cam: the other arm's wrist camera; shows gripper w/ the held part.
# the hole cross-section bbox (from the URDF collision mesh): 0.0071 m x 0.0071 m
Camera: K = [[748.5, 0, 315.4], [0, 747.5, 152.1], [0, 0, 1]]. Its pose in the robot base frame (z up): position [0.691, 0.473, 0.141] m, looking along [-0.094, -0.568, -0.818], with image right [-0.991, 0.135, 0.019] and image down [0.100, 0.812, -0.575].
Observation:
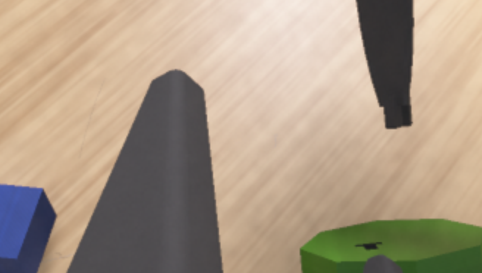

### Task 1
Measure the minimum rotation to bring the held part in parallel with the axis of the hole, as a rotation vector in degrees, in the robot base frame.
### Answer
[0, 0, 0]

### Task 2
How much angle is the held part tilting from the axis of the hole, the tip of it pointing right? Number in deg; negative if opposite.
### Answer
+1

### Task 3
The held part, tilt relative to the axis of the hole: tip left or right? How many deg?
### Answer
right, 1°

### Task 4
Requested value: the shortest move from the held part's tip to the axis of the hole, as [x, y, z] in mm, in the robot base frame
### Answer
[8.6, -1.3, -1.5]
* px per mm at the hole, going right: 3.9
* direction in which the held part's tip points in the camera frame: [0.10, 0.99, 0.11]
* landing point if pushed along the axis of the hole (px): x=404, y=244
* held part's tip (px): x=395, y=127
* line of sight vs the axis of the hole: 76°

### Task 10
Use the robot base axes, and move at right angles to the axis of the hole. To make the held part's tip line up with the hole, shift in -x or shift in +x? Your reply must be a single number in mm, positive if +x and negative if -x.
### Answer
+9

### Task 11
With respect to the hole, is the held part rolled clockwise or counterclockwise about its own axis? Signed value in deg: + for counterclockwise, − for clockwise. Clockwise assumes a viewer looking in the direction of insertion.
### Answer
-34

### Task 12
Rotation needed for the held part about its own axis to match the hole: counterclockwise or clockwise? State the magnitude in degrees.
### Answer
counterclockwise, 34°
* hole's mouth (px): x=370, y=246

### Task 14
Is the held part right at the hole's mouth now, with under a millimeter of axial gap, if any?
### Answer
no

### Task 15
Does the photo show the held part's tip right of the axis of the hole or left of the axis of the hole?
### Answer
right
